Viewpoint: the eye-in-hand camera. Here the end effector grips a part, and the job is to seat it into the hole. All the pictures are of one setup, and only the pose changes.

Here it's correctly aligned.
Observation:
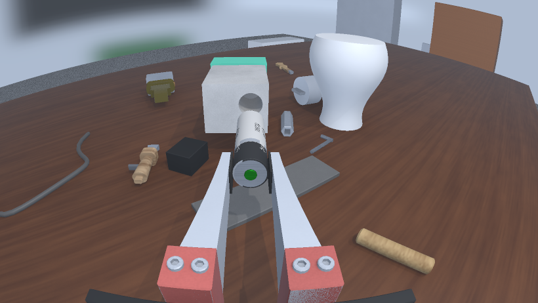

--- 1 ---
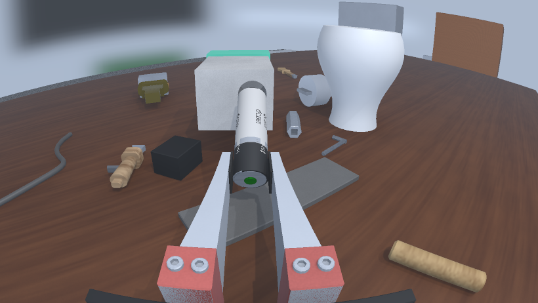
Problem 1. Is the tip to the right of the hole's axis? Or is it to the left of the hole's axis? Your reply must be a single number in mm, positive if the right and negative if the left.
-0.3

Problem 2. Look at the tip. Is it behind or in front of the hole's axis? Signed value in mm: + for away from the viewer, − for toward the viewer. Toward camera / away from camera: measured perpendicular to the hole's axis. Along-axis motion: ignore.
0.1

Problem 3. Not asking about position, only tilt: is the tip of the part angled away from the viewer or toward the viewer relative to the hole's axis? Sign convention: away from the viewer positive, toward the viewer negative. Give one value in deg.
-26

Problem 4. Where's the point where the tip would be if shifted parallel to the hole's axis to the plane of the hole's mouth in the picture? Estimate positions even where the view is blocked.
[251, 94]

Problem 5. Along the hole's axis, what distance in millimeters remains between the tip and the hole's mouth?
Unclear at this size: roughly 0 to 21 mm. A closer look would settle it.

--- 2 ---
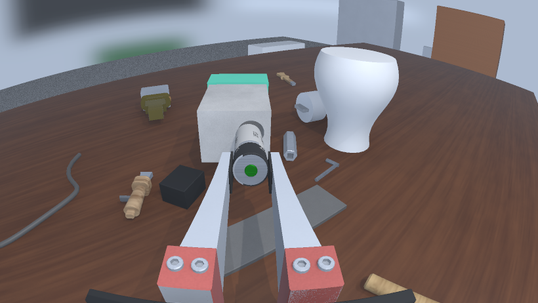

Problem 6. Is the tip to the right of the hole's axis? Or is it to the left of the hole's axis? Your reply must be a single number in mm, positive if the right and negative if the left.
-2.1

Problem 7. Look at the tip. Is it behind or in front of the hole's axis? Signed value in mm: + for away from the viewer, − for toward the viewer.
-0.7

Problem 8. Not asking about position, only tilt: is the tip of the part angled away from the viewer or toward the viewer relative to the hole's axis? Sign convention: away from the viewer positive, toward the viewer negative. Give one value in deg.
12

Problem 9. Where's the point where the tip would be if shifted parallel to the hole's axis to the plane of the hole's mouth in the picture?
[248, 131]

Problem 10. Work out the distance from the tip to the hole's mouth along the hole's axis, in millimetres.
8.0

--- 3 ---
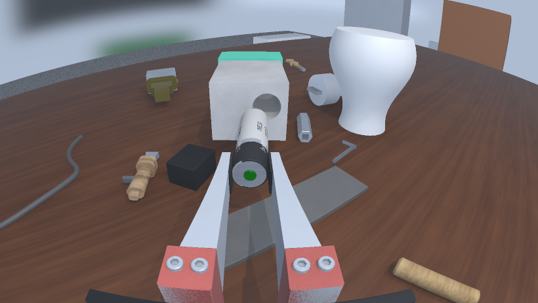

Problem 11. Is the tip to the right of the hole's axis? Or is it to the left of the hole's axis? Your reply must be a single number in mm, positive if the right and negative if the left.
-10.2

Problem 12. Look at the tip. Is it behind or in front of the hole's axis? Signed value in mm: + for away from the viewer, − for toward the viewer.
10.5

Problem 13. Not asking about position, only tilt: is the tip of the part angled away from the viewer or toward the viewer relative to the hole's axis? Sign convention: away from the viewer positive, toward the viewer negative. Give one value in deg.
-1

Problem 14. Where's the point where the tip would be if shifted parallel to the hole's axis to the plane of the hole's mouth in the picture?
[254, 119]

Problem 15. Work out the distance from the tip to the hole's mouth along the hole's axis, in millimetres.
0.5
